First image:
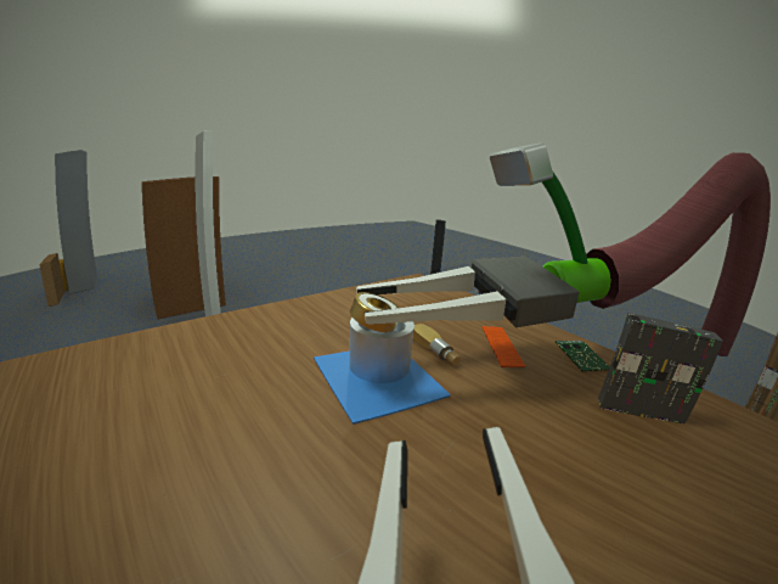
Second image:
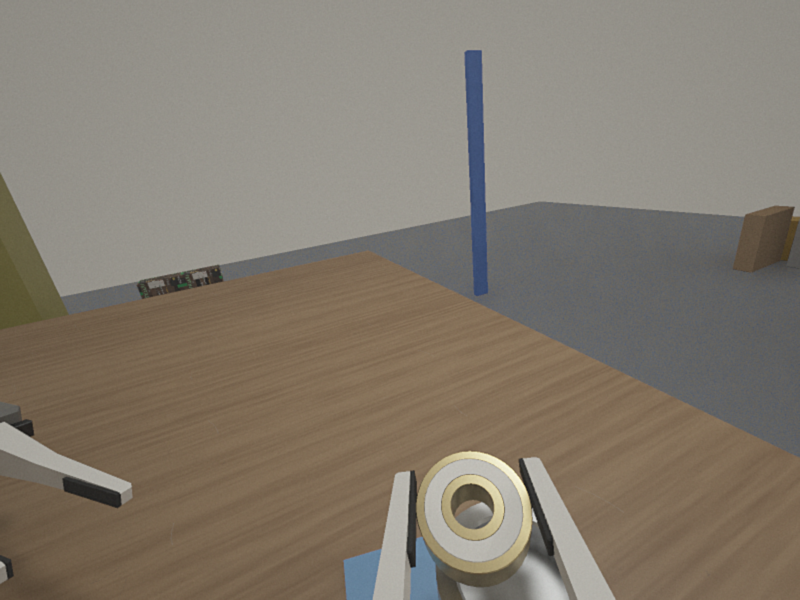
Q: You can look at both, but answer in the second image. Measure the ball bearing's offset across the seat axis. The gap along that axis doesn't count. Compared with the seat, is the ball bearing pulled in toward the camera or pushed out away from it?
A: Pushed out
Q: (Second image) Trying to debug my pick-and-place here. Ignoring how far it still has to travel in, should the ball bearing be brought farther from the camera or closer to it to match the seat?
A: Closer
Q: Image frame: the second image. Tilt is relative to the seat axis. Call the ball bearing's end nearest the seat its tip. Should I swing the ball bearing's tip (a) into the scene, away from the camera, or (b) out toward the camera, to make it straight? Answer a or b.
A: b
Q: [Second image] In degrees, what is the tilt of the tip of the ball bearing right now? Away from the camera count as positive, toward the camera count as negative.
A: +18°
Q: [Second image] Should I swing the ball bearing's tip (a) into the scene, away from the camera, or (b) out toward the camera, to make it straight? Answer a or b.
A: b
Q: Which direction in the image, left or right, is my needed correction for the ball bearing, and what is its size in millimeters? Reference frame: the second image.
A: Right, 13 mm
